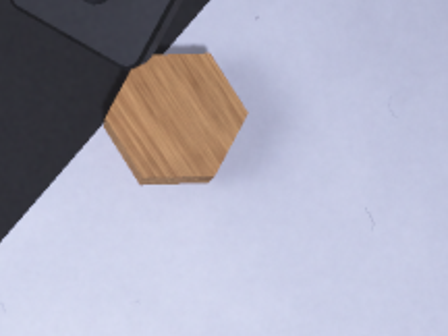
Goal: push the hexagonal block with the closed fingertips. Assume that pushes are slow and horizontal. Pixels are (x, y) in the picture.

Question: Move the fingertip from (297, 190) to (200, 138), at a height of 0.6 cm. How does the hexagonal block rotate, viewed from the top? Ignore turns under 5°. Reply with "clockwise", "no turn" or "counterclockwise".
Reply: no turn

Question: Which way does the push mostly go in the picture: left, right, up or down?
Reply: left
